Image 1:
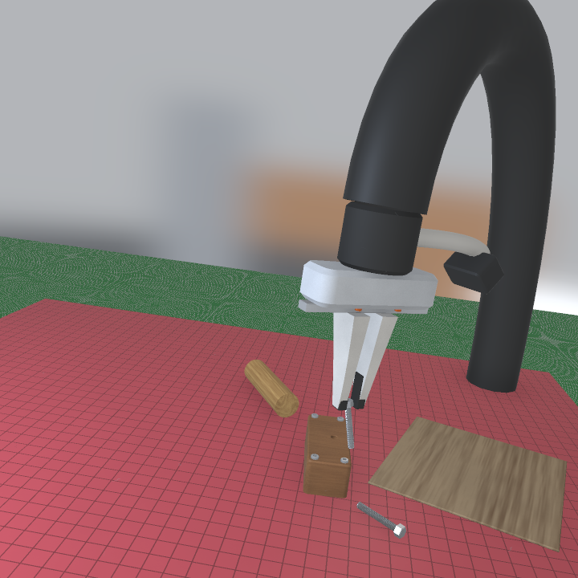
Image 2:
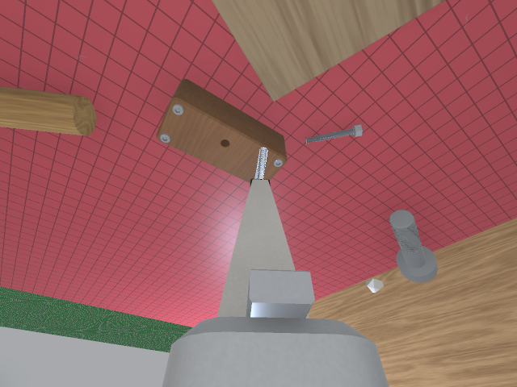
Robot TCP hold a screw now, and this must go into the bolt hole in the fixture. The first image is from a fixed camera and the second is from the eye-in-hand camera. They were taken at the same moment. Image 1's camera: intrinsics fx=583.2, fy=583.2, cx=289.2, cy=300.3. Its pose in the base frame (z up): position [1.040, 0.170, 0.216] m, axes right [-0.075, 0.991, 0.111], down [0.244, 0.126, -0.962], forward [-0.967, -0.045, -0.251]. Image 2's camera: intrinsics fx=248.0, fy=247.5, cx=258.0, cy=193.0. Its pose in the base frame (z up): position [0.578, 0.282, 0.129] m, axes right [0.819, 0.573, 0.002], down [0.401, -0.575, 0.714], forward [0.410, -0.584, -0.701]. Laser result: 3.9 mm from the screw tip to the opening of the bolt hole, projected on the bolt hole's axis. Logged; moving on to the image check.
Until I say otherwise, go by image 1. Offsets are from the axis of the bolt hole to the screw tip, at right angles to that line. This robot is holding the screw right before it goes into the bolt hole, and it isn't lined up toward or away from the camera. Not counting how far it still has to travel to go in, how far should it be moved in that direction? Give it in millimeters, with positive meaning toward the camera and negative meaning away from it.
-20 mm

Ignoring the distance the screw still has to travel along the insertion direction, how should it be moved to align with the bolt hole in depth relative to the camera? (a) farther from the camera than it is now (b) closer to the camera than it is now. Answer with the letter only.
a

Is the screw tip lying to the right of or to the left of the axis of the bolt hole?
right

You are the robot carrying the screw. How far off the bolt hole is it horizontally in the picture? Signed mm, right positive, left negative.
+14 mm

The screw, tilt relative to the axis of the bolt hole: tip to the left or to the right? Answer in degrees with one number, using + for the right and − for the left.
+12.3

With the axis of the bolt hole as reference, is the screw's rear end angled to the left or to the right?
left
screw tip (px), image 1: (351, 447)
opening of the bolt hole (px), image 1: (334, 437)
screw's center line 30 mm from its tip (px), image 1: (348, 411)
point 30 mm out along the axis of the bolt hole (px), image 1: (339, 402)
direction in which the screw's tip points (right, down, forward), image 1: [0.10, 0.97, 0.22]
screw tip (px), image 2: (263, 149)
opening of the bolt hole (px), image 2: (225, 143)
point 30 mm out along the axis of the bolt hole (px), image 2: (220, 175)
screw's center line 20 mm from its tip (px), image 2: (259, 174)
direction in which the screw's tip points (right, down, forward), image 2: [0.13, -0.81, 0.57]
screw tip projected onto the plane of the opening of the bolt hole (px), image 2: (263, 145)
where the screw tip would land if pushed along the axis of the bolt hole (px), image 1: (350, 451)

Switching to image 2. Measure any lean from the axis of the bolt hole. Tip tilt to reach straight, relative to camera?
10.4° away from the camera.

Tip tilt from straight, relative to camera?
10.4° toward the camera.
